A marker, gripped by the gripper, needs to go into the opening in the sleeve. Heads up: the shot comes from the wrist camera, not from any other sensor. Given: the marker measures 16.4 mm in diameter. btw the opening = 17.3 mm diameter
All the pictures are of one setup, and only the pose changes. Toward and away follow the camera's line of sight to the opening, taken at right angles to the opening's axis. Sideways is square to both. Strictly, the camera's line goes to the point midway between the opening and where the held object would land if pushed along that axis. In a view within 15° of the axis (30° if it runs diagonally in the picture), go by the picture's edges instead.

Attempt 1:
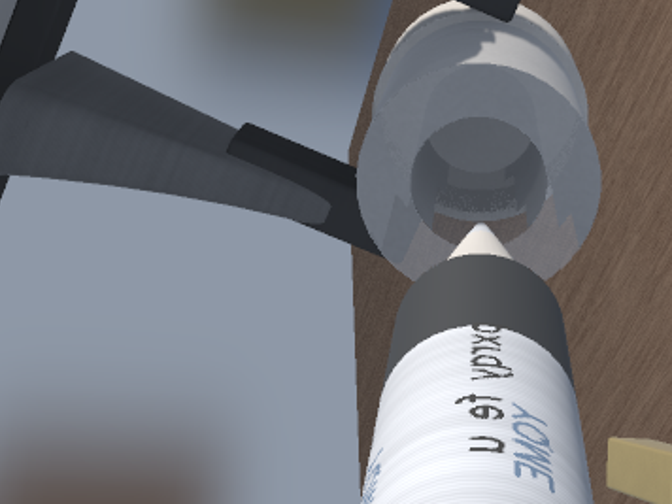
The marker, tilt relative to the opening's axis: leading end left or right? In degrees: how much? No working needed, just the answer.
0 degrees

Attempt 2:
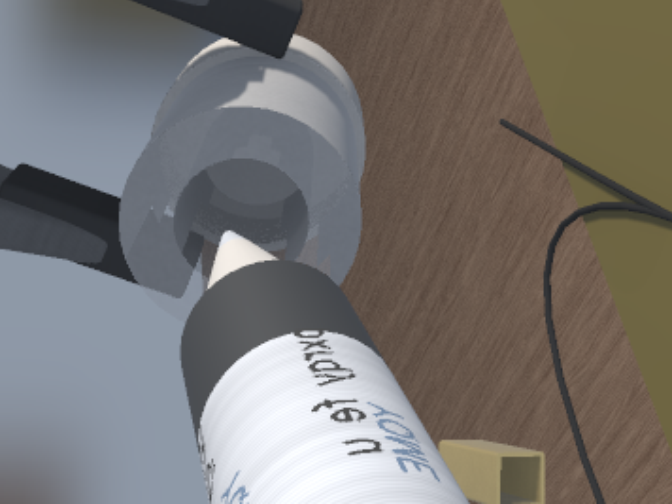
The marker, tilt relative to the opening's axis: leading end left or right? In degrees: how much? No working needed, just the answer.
Left, 11 degrees

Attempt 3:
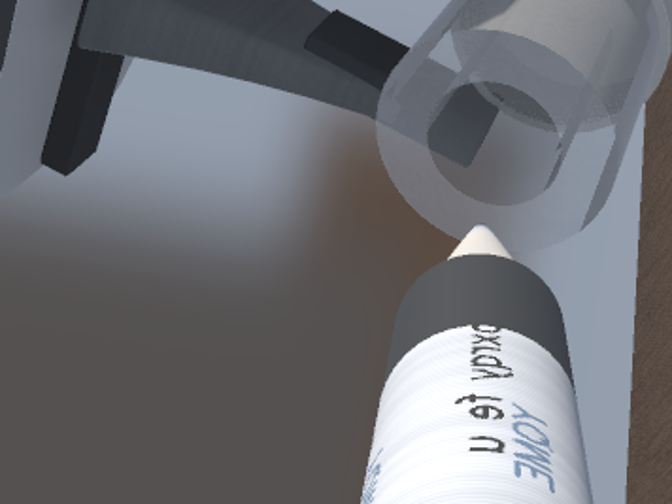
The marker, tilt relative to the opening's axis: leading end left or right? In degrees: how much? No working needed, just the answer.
Left, 8 degrees

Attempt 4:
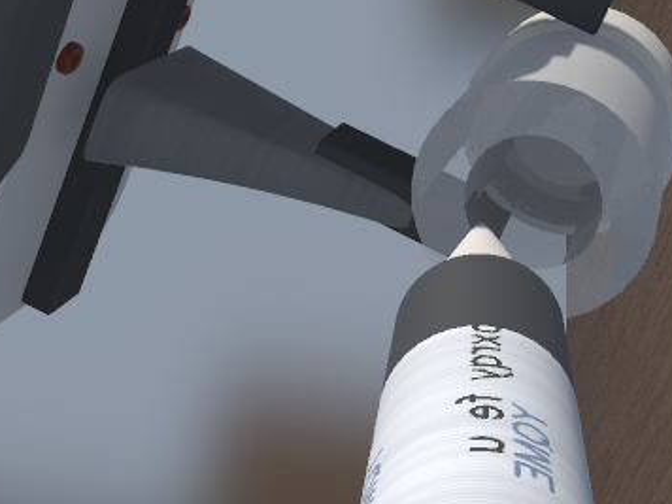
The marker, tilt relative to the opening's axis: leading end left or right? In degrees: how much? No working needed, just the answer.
Left, 10 degrees

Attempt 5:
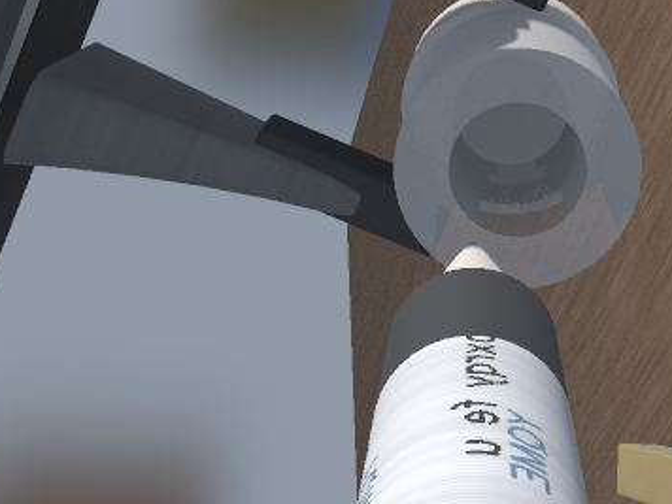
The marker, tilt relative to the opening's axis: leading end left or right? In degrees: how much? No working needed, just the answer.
0 degrees

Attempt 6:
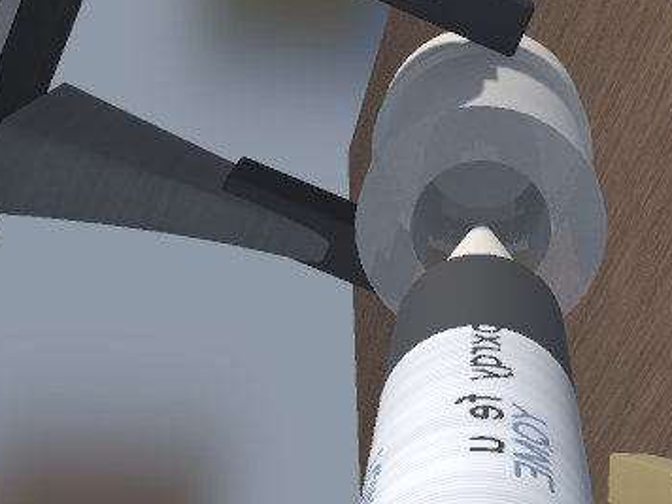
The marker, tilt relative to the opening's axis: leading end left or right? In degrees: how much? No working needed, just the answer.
0 degrees
